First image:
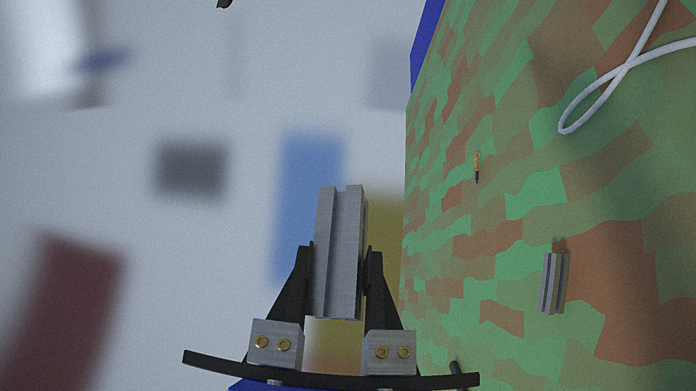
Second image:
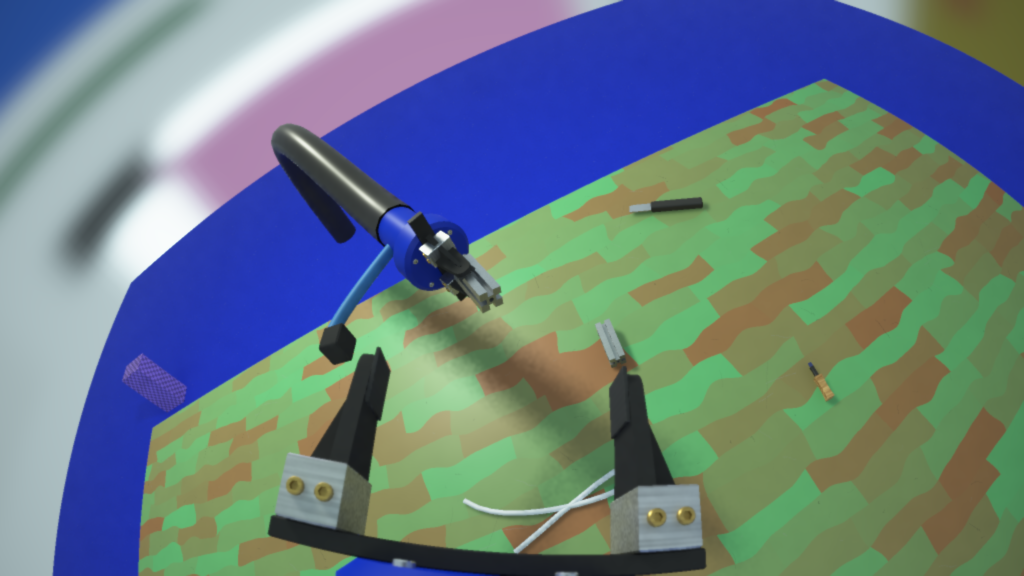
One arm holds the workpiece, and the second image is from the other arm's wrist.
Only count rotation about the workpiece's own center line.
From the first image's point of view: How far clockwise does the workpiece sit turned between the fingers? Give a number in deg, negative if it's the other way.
-15
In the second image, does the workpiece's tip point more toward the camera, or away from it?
toward
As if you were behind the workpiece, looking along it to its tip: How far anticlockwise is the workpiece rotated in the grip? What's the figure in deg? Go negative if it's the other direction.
15
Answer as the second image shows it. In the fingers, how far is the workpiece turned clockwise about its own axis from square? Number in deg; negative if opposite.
15
